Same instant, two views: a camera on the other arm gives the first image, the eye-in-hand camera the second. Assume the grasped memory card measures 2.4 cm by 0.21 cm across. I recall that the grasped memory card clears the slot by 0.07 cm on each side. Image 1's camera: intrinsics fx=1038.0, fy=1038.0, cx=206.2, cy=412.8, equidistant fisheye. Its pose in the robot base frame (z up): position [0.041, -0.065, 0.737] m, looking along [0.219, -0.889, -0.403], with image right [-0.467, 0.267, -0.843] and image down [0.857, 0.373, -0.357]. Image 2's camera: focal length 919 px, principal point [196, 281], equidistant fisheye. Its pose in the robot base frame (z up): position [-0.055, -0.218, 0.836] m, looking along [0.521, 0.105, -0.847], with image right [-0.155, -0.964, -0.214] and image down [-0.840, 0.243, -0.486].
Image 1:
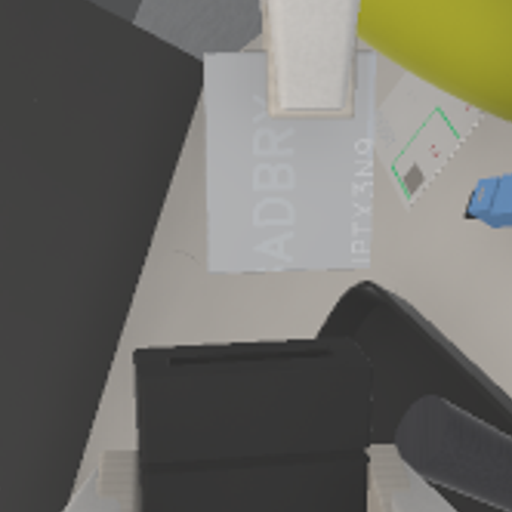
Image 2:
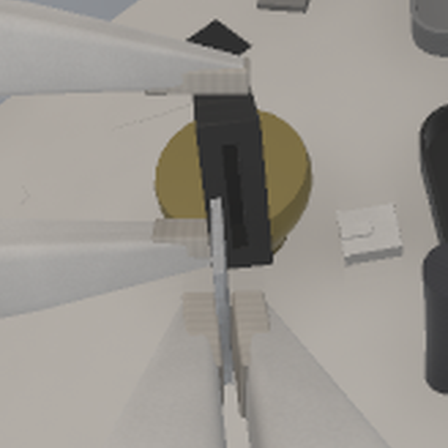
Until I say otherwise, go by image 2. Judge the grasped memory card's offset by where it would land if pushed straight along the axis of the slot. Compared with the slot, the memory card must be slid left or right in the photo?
Right

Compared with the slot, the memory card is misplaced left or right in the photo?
Left

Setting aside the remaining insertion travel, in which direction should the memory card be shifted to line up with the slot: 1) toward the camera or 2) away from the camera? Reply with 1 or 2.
1

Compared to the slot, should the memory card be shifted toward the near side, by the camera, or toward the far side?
Toward the near side, 4.8 mm.

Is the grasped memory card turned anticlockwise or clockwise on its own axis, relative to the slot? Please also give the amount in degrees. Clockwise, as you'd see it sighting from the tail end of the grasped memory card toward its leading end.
Clockwise, 1 degree

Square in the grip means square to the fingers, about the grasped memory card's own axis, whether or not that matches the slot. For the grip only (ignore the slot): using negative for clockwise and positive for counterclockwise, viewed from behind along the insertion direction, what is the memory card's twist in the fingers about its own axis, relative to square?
5°

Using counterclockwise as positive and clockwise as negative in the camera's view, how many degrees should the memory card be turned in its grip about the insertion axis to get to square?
-5°

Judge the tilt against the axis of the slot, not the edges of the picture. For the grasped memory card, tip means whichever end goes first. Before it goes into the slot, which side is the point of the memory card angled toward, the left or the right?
It's angled toward the right.
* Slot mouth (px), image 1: [251, 356]
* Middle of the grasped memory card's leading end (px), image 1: [288, 269]
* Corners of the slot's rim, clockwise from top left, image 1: [168, 357], [328, 348], [333, 355], [170, 364]
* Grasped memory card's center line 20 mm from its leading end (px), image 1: [290, 135]
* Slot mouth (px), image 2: [235, 197]
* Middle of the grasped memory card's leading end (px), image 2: [220, 250]
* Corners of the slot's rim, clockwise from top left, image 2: [222, 145], [238, 144], [248, 247], [233, 249]
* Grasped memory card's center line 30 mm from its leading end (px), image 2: [223, 325]
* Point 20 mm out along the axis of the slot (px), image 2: [242, 237]
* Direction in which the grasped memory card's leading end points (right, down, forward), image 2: [0.00, -0.49, 0.87]
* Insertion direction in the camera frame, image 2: [-0.03, -0.48, 0.87]
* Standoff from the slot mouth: 15.0 mm
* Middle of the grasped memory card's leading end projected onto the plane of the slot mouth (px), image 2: [217, 220]
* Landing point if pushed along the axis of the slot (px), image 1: [288, 364]

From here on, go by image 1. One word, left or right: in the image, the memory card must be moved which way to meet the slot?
left
